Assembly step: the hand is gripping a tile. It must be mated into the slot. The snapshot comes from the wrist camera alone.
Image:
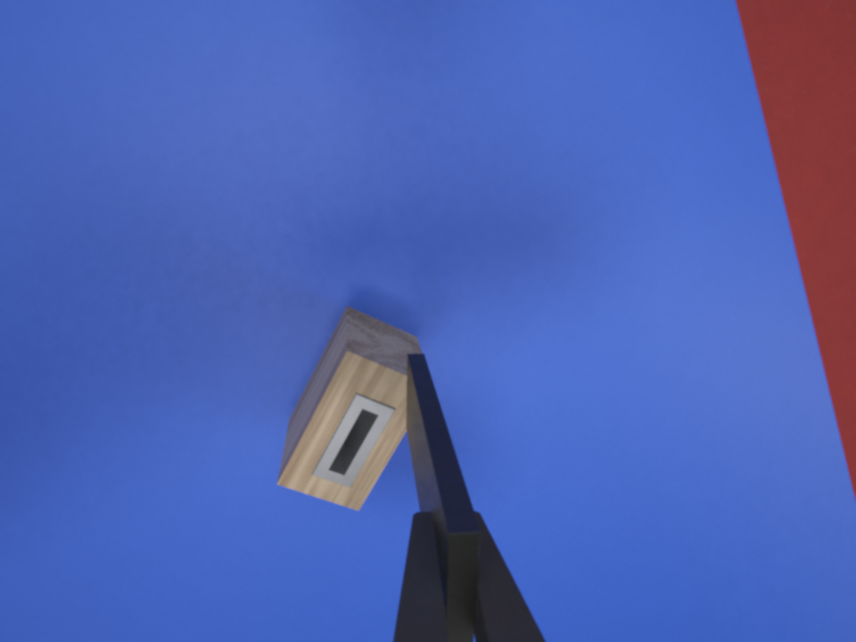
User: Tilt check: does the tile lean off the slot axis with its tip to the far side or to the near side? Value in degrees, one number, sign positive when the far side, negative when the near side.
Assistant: 5

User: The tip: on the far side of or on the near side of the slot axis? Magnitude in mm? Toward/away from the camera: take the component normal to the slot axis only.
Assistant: Near side, 21.6 mm

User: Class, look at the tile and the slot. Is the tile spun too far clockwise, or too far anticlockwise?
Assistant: anticlockwise

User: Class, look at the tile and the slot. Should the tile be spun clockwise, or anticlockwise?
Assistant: clockwise

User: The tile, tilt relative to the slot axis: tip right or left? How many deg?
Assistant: Right, 1 degree
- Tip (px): (414, 391)
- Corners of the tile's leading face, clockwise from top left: (407, 353), (424, 353), (422, 426), (406, 427)
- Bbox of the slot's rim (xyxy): [328, 408, 378, 475]
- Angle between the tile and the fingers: 6 degrees
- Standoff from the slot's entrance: 4.8 mm
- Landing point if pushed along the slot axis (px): (413, 384)
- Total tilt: 5 degrees
